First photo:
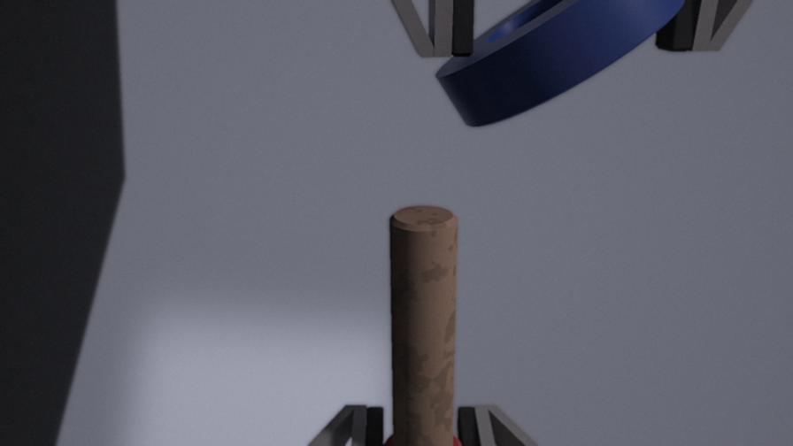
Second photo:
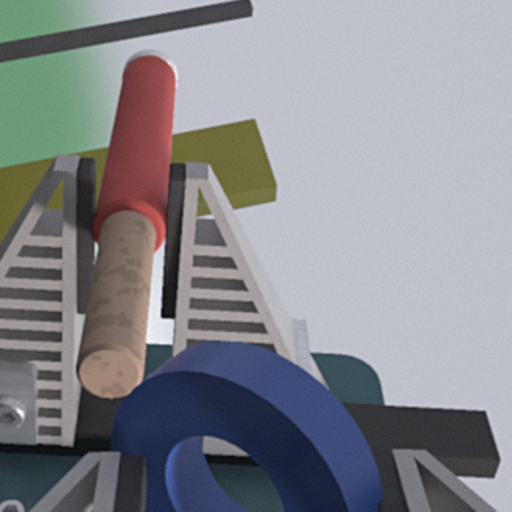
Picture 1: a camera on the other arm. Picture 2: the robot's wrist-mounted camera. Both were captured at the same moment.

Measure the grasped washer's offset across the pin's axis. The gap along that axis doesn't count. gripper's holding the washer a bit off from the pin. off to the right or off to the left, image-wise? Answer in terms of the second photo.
to the right
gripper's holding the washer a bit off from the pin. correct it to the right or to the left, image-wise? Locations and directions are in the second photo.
to the left
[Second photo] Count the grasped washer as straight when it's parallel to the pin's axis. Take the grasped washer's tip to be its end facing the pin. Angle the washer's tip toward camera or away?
toward
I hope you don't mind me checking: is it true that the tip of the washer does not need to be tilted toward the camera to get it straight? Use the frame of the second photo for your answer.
No
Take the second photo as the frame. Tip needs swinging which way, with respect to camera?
Toward the camera.
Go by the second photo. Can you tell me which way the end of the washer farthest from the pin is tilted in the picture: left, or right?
Left
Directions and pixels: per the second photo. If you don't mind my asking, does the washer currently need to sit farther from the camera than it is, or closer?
farther
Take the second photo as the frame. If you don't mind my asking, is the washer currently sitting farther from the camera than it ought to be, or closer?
closer
